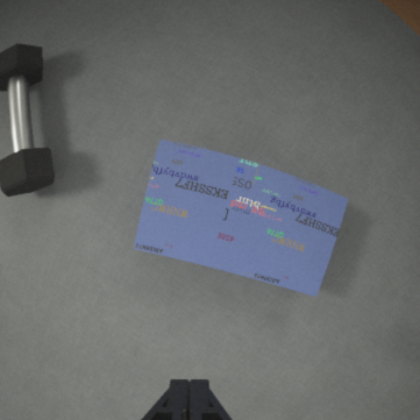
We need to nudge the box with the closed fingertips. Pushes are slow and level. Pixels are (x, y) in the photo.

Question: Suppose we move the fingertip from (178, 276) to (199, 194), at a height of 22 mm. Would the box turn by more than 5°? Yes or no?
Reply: Yes
